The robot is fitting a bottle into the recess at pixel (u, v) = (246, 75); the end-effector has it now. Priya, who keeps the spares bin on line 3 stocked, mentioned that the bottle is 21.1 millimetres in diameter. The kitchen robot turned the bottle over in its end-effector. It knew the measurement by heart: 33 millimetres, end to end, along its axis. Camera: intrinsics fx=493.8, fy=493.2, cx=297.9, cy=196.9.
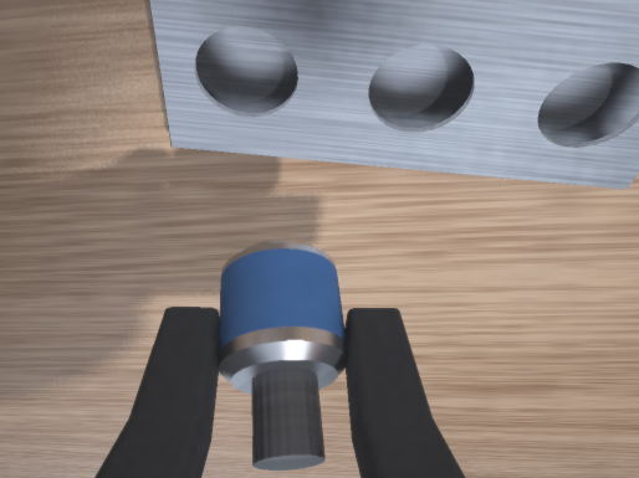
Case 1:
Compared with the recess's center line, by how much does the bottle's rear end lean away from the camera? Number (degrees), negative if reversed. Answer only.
4
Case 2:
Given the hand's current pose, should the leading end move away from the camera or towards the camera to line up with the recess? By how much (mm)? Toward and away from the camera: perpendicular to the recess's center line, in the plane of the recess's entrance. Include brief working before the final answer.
Leading end at [278, 265], recess at [246, 75]
Gap along the axis ≈ 41.0 mm
Pushed straight in, it lands at [293, 127]
Its miss has a component of 42.6 px away from the camera
Scale that way ≈ 3.51 px/mm
Offset = 42.6 / 3.51 = 12.1 mm
Final answer: 12.1 mm towards
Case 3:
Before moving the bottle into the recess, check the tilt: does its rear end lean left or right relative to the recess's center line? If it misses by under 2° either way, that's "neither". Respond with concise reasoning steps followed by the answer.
Leading end at [278, 265]
30 mm back along its center line: [288, 439]
If it were straight, that would be at [260, 434]
The difference has a component of 29.0 px right
At about 6.79 px/mm, that's 29.0 / 6.79 = 4.3 mm
Its rear end leans asin(4.3 / 30) = 8° that way, so its leading end points left
Final answer: right
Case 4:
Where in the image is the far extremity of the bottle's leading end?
[272, 287]
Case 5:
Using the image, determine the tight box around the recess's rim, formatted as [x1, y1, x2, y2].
[194, 26, 298, 117]
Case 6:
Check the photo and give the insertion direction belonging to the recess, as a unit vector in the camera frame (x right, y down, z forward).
[0.06, -0.73, 0.69]
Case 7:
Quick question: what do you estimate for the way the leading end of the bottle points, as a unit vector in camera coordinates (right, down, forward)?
[-0.07, -0.78, 0.62]
